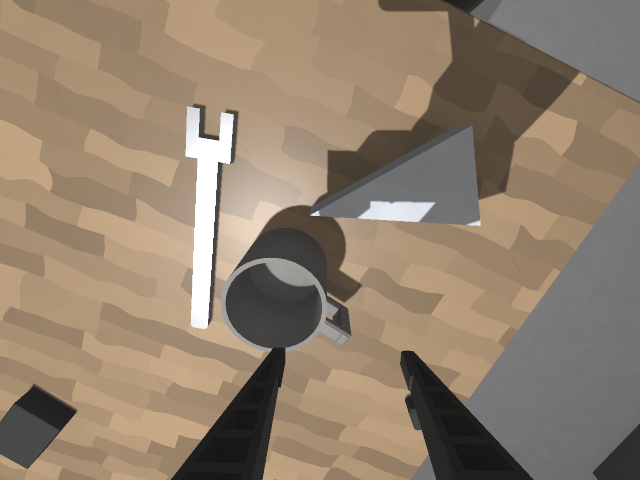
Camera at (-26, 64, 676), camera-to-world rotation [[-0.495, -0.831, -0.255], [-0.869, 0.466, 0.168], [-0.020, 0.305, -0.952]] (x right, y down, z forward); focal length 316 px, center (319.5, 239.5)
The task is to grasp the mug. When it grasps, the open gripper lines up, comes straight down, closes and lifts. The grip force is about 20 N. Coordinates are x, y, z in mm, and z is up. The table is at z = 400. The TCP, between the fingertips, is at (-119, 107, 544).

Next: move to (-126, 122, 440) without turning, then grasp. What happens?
It's held firmly, and lifts cleanly.

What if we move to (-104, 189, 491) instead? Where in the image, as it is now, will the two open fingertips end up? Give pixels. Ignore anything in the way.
(182, 335) and (265, 337)

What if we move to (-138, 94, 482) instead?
(326, 308) and (408, 310)

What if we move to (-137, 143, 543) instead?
(245, 405) and (352, 407)

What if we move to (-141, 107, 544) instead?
(307, 385) and (418, 388)

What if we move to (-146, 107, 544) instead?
(312, 392) and (422, 395)

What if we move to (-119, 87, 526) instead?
(321, 316) and (427, 319)

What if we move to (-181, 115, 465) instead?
(330, 351) and (403, 353)

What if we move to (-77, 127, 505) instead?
(227, 272) and (323, 274)
